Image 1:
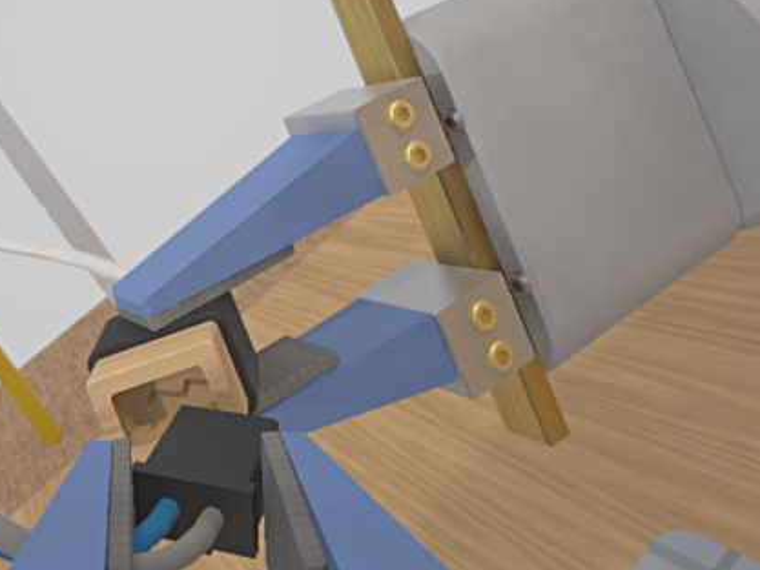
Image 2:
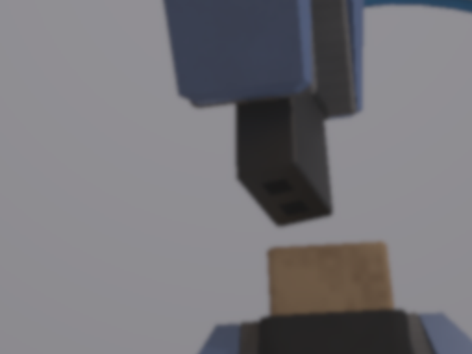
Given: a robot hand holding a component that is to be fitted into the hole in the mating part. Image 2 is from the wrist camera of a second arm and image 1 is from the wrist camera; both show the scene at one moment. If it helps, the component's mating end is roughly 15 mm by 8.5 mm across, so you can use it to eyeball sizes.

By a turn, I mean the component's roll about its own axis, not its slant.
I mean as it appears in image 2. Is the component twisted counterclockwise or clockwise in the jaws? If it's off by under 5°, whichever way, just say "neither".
neither
